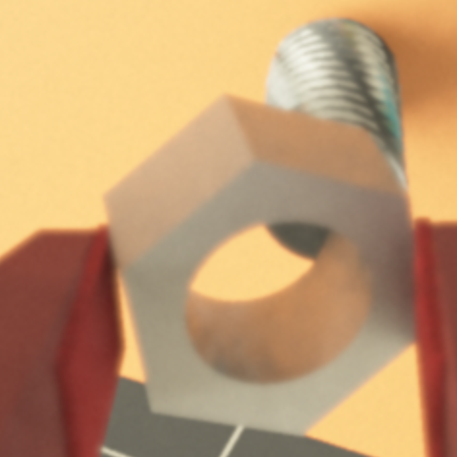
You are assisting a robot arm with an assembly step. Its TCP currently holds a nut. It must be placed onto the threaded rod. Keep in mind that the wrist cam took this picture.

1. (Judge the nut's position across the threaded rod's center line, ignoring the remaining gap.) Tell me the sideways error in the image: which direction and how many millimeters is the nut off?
Left, 8 mm
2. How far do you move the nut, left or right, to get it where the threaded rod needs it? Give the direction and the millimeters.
8 mm right
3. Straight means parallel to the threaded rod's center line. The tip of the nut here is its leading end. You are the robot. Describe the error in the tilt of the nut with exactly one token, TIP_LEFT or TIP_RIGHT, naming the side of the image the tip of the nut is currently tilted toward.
TIP_LEFT
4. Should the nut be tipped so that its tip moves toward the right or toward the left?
Its tip should move toward the right.
